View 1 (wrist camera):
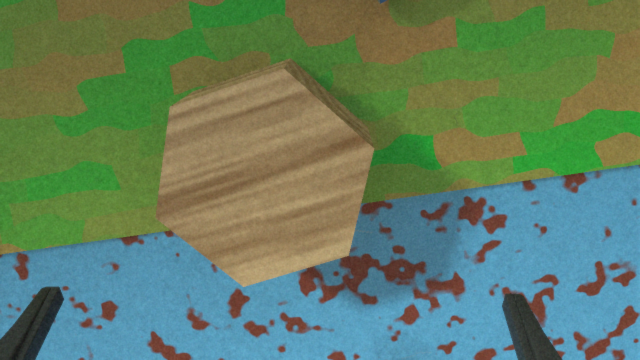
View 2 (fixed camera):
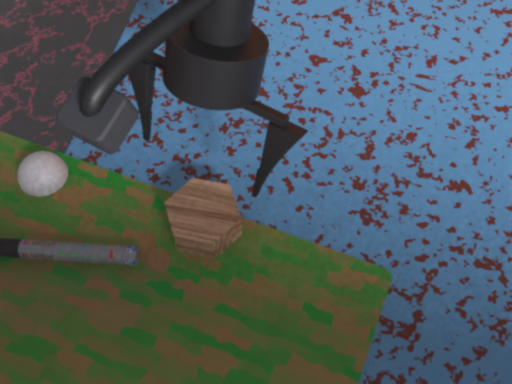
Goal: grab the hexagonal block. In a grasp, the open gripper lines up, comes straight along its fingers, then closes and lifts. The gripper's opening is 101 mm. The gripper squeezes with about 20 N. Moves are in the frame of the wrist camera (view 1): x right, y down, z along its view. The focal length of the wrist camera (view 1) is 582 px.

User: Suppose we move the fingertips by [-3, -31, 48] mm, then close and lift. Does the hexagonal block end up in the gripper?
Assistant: Yes.

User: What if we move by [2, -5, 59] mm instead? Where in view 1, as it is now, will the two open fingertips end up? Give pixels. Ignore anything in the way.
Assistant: [148, 241] and [454, 246]

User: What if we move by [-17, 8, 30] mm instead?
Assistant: [48, 301] and [407, 307]
